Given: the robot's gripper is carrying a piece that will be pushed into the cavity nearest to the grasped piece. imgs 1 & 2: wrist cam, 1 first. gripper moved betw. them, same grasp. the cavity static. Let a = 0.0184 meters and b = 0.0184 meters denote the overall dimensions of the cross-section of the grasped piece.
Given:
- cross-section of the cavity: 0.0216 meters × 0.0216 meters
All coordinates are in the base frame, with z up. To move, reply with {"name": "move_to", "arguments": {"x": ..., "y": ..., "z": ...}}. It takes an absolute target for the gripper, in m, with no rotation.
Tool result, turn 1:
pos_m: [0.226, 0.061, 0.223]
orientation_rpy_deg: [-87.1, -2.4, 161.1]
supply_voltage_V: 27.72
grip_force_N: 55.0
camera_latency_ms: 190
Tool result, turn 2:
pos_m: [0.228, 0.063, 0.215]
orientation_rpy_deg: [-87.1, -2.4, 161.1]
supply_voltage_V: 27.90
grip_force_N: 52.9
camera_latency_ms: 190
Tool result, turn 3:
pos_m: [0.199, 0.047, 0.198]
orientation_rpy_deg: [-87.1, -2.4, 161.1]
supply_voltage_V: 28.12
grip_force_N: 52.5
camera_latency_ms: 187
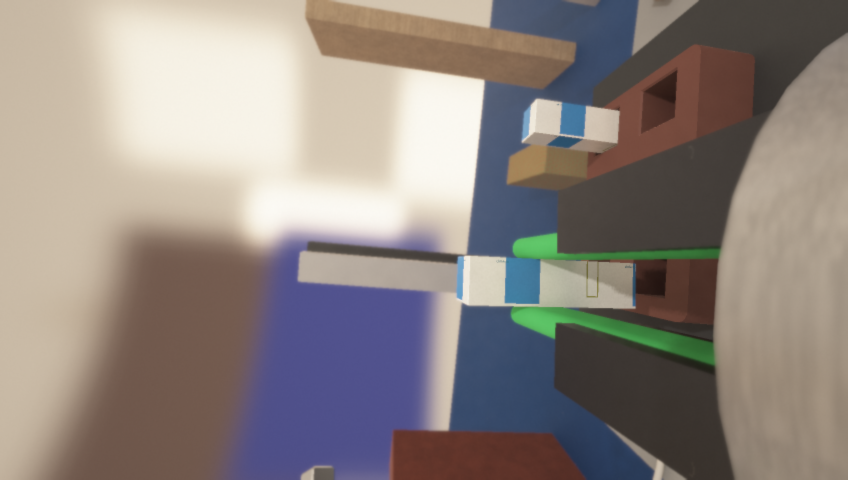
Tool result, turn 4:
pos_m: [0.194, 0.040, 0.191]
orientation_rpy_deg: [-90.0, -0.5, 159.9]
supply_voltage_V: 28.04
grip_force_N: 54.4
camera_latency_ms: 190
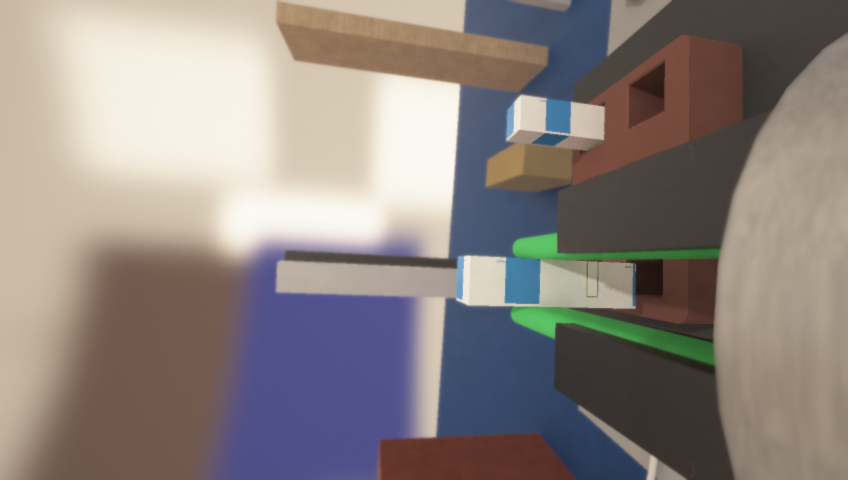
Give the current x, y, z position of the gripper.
[0.194, 0.040, 0.191]

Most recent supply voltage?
28.04 V

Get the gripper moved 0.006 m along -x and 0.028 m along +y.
{"name": "move_to", "arguments": {"x": 0.188, "y": 0.068, "z": 0.191}}

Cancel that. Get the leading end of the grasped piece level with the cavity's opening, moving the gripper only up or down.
{"name": "move_to", "arguments": {"x": 0.194, "y": 0.040, "z": 0.180}}
